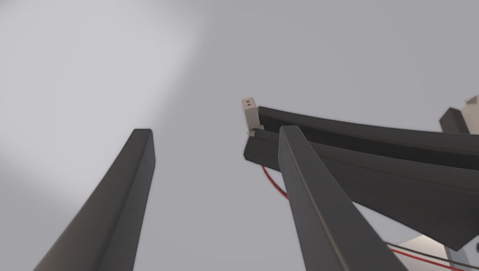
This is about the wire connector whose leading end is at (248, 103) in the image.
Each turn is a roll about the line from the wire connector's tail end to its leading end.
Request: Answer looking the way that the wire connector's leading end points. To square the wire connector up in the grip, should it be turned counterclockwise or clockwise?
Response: counterclockwise

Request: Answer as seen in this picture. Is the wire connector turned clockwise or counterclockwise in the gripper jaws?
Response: counterclockwise

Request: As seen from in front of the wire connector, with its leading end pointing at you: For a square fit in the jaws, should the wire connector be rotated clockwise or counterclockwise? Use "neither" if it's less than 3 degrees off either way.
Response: clockwise
